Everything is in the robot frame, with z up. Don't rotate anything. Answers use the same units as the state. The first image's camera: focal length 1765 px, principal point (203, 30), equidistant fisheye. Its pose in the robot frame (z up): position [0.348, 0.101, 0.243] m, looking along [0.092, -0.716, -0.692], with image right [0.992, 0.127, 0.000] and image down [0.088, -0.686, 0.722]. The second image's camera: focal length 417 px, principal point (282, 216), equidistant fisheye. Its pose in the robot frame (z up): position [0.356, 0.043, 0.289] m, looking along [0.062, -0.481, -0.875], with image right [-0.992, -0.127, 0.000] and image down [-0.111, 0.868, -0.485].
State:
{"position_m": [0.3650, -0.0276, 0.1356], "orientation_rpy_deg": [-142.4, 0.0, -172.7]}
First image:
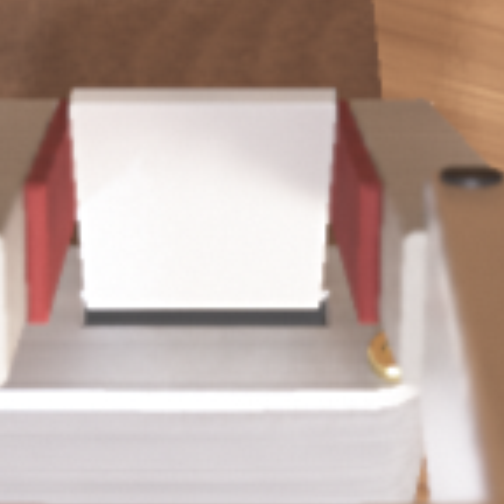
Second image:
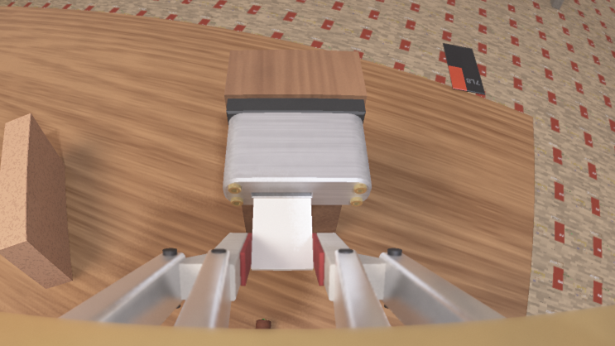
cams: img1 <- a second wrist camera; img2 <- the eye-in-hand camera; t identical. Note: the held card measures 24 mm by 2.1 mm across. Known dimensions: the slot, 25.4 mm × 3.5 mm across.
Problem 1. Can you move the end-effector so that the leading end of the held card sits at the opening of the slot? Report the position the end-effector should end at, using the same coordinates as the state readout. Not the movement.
[0.3655, -0.0298, 0.1352]
